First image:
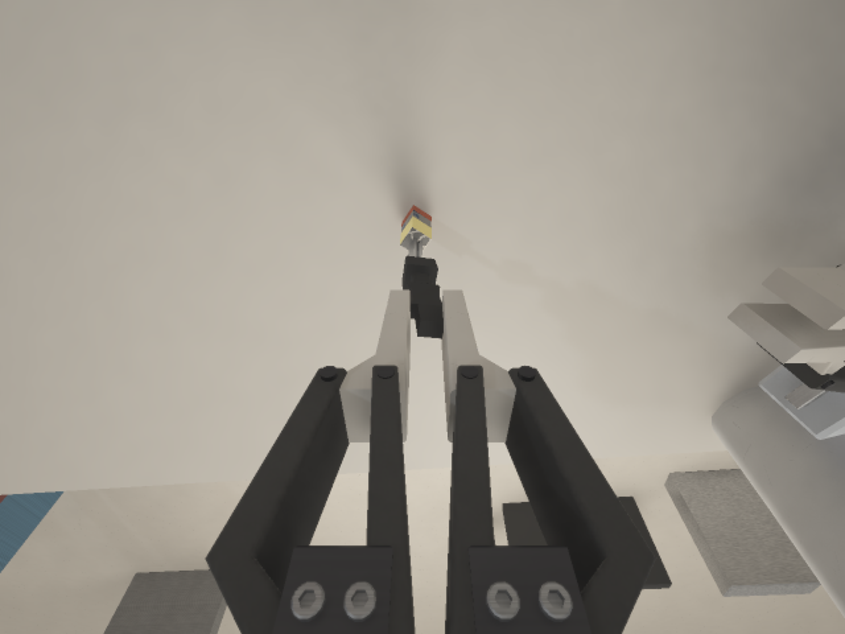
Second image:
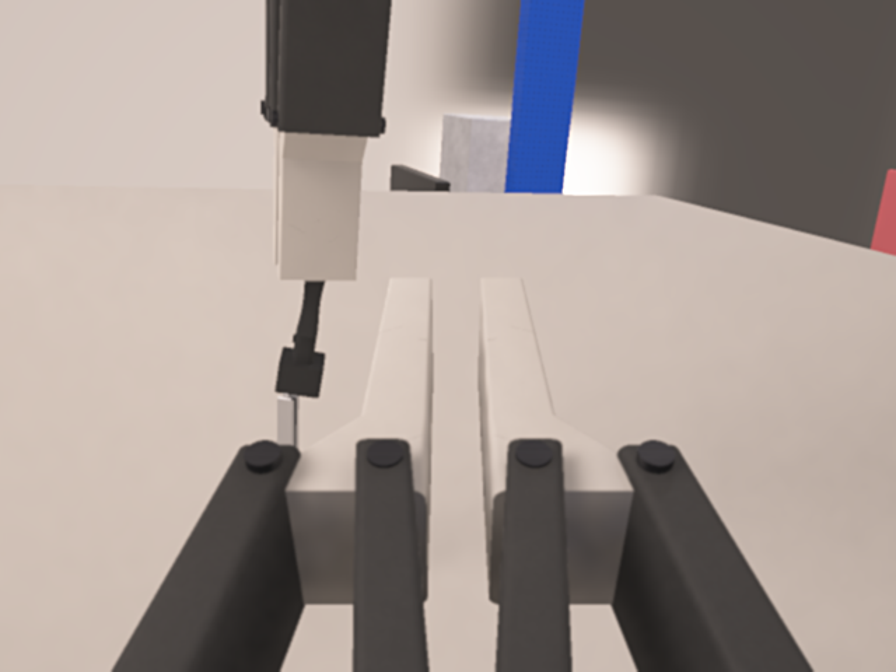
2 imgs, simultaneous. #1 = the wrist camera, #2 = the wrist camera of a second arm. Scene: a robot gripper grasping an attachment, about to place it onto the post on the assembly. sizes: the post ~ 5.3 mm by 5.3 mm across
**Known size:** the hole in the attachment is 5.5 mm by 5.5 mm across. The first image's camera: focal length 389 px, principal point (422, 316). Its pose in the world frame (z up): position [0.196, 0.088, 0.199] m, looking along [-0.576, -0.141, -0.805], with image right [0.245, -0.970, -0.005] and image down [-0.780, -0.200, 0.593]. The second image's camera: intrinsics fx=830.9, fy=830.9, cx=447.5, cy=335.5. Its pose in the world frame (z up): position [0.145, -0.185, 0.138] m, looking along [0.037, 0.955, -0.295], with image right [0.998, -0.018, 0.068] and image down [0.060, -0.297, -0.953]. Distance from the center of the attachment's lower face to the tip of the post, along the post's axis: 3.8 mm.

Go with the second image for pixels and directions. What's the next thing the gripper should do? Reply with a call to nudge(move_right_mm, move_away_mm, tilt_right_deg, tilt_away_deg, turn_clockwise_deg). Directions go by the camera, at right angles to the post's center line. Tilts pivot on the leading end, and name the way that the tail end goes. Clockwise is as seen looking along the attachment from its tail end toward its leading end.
nudge(-3.2, 1.7, -7, 5, 24)

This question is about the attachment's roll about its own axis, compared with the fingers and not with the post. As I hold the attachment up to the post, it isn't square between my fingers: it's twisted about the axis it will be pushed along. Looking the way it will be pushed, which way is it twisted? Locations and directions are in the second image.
Clockwise

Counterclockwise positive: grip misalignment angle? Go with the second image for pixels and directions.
-9°

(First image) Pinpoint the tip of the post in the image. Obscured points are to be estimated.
(414, 272)

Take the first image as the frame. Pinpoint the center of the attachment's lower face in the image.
(418, 271)

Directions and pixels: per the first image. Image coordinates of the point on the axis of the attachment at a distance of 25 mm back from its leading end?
(423, 295)

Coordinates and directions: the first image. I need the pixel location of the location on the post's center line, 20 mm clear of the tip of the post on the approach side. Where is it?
(413, 295)

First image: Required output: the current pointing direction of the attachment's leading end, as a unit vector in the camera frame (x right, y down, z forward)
[-0.10, -0.49, 0.86]

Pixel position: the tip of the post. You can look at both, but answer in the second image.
(288, 395)

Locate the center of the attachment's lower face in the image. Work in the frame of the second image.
(298, 386)

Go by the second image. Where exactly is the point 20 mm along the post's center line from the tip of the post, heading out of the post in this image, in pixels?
(289, 337)

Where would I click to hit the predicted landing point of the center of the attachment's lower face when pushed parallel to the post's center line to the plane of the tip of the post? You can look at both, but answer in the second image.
(298, 397)

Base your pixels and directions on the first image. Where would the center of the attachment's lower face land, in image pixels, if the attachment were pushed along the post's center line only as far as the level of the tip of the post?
(418, 267)
